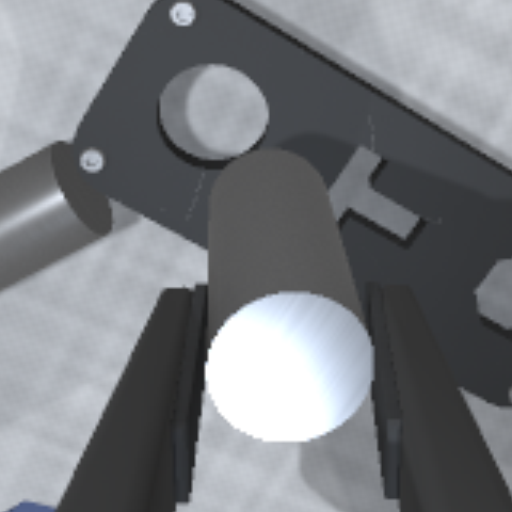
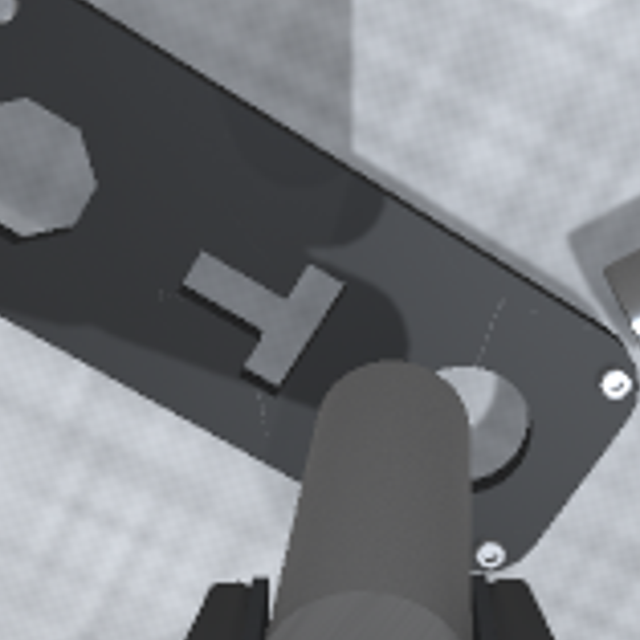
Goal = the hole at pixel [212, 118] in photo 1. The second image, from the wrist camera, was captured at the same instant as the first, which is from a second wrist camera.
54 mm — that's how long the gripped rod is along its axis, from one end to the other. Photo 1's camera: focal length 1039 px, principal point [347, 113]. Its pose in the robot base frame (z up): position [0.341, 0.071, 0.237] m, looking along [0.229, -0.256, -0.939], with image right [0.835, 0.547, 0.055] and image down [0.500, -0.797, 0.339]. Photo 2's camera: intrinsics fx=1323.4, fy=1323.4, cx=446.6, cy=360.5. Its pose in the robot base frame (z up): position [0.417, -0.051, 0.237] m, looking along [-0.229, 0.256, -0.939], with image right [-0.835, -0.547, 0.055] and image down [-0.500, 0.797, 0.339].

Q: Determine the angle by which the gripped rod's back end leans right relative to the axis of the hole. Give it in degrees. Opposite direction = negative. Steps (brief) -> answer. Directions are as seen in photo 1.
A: Tip at [269, 205]
50 mm back along its center line: [288, 350]
If it were straight, that would be at [263, 371]
The difference has a component of 23.0 px right
At about 7.91 px/mm, that's 23.0 / 7.91 = 2.9 mm
Its back end leans asin(2.9 / 50) = 3° that way, so its tip points left
So: 3

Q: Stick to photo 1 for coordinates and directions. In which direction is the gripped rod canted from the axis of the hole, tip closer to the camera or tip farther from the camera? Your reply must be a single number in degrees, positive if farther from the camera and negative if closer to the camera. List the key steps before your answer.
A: If it were straight, the gripped rod would be seen about 25° from end-on
It's seen about 22° from end-on
Its back end leans 25 - 22 = 3° closer to the camera, so its tip points farther from the camera
So: 3

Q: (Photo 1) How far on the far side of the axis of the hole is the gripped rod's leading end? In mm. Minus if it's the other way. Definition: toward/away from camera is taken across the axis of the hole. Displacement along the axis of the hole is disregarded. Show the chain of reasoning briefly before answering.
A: Photo 1: tip at [269, 205], hole at [212, 118]
Photo 2: tip at [393, 431], hole at [462, 431]
Let g be the gap along the axis, d the offset away from photo 1's camera, and s the offset to the right in photo 1
s ≈ 11.8 mm
In photo 1 it looks 12.9 mm out along the axis: 0.35 g + 0.93 d - 0.08 s = 12.9
In photo 2 it looks -1.6 mm out along the axis: 0.39 g - 0.88 d - 0.27 s = -1.6
Solving: g = 20.4 mm, d = 7.2 mm
So: 7.2

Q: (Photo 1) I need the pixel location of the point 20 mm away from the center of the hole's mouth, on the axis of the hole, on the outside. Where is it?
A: [204, 158]

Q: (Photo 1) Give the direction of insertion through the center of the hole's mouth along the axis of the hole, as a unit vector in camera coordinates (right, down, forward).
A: [-0.05, -0.34, 0.94]

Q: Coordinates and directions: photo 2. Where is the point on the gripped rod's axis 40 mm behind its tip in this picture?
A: [374, 598]

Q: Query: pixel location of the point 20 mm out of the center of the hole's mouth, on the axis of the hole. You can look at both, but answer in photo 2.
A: [472, 489]

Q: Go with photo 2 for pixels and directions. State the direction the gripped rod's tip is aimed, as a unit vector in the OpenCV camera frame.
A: [0.01, -0.39, 0.92]

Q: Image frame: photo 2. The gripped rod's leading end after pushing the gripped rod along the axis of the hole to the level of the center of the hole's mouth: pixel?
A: [391, 378]

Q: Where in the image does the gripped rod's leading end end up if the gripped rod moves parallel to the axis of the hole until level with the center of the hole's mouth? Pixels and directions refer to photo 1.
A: [271, 160]

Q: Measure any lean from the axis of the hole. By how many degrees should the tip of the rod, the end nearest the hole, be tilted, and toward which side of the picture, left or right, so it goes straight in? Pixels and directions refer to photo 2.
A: 4° to the left

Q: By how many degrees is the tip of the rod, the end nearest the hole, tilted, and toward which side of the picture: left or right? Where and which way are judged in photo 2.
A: 4° to the right

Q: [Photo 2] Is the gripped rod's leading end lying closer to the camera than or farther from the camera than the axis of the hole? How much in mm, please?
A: closer, 9.8 mm
